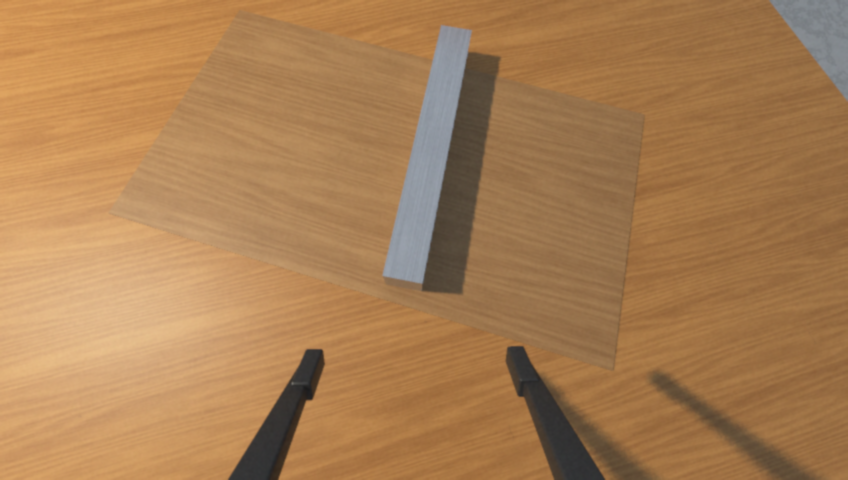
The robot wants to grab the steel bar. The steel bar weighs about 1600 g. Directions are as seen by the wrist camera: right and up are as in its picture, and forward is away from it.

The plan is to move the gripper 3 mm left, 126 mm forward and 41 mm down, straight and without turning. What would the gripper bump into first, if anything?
The table

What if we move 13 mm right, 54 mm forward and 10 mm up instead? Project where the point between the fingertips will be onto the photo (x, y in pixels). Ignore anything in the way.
(441, 304)

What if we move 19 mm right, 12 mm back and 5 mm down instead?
(467, 380)
